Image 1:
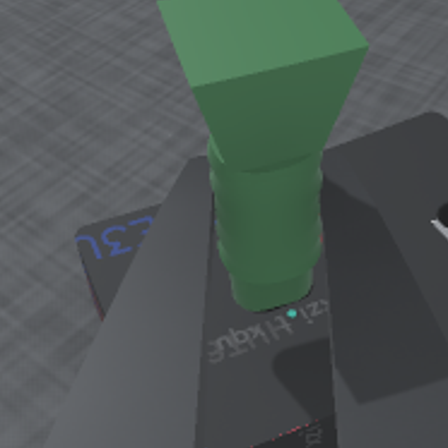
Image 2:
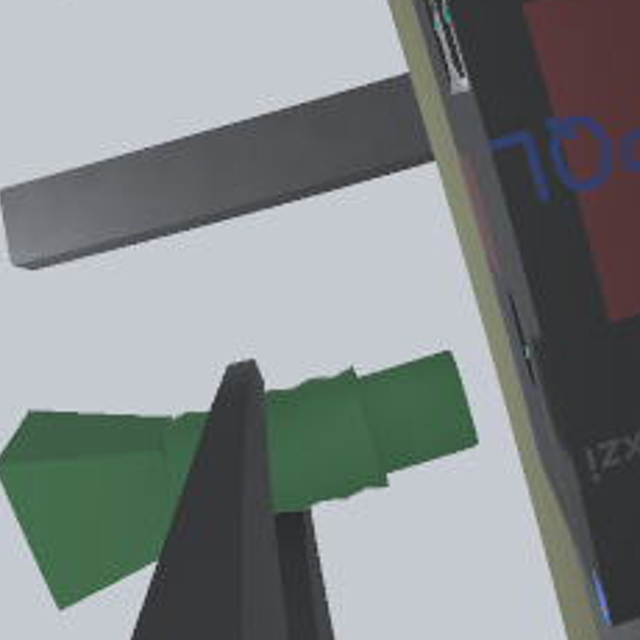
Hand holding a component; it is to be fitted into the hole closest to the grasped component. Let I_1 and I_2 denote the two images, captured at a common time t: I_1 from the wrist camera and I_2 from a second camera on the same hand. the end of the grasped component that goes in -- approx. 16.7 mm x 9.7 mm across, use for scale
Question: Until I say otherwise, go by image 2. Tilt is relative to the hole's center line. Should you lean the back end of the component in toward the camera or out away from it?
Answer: away
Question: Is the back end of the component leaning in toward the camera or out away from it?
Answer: toward
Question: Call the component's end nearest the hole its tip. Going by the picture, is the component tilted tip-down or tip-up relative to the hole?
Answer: tip-up
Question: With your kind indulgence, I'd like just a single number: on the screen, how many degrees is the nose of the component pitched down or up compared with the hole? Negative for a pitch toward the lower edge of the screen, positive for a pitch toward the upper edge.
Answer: +2°
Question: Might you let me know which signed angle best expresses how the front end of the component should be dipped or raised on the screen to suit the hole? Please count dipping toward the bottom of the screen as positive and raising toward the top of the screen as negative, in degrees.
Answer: +2°
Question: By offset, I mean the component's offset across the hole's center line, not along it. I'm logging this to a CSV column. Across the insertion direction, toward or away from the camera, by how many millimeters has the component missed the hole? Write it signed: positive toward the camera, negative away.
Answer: 6.7
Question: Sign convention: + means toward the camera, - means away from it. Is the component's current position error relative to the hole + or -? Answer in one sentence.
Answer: The error is +.
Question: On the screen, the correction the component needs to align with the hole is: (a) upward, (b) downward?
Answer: (a) upward
